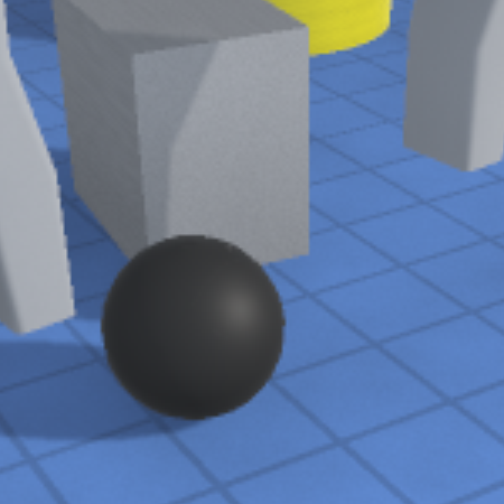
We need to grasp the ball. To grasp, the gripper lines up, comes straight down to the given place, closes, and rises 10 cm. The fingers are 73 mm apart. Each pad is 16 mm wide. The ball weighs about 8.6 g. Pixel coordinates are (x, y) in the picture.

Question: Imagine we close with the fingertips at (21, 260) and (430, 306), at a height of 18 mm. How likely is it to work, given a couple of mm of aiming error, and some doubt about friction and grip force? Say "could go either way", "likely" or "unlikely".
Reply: could go either way
